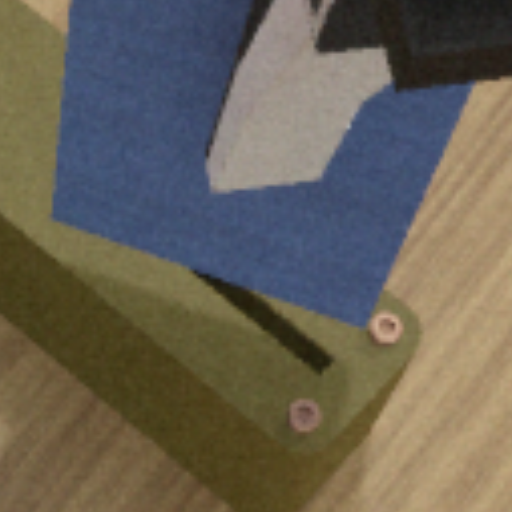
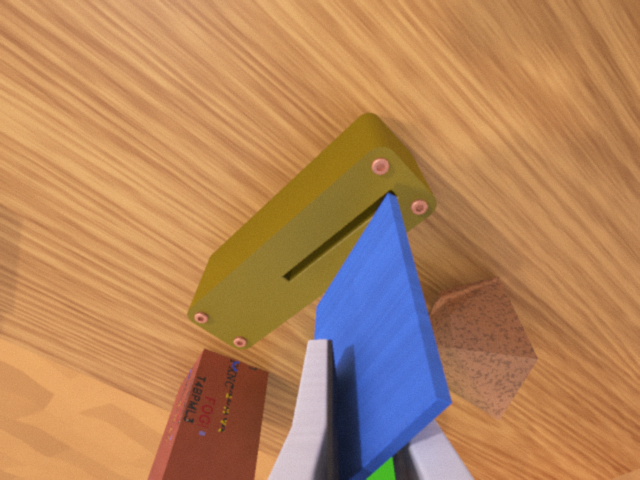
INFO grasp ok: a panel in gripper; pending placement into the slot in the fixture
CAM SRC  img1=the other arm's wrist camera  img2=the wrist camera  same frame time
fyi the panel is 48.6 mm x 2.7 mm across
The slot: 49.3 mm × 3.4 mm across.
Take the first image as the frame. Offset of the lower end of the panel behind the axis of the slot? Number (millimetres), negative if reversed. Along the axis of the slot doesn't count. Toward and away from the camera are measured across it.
-4.7

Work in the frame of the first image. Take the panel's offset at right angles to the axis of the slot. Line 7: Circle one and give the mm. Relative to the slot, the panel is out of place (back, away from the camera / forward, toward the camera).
Forward, toward the camera, 4.7 mm

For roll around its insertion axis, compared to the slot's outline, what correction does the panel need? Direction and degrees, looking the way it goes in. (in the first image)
Clockwise 21°

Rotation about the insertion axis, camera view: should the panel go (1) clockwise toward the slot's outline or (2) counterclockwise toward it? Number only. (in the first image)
1

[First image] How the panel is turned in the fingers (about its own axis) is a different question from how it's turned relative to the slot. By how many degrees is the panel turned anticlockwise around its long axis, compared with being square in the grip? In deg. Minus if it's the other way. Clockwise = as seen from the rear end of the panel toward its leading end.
-31

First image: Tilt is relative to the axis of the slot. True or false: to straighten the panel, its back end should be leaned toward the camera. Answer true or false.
true

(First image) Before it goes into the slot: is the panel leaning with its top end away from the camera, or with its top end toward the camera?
away

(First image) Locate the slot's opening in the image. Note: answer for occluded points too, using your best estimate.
[201, 265]

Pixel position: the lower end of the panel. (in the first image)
[208, 266]

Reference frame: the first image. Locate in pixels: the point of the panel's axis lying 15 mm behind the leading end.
[222, 214]

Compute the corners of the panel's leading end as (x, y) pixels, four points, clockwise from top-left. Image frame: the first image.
[57, 205], [370, 314], [364, 330], [50, 220]

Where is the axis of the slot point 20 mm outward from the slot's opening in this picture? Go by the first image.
[218, 201]

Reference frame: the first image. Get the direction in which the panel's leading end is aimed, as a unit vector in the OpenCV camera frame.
[0.01, 0.31, 0.95]

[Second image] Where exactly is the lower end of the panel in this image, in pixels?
[352, 257]

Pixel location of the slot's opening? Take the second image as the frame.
[336, 239]

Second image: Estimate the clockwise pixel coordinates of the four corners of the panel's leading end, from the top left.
[388, 192], [396, 196], [323, 309], [316, 306]

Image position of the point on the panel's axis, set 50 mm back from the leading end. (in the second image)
[359, 399]

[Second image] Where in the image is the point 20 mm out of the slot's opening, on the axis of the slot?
[338, 277]

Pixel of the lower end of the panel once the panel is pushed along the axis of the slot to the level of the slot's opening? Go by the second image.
[350, 240]

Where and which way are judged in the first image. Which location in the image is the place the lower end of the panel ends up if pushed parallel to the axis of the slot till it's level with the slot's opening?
[201, 294]

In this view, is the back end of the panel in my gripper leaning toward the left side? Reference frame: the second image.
Yes

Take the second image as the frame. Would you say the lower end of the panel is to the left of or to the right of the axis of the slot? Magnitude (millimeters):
Right, 4.7 mm

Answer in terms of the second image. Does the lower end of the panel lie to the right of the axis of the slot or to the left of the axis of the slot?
Right
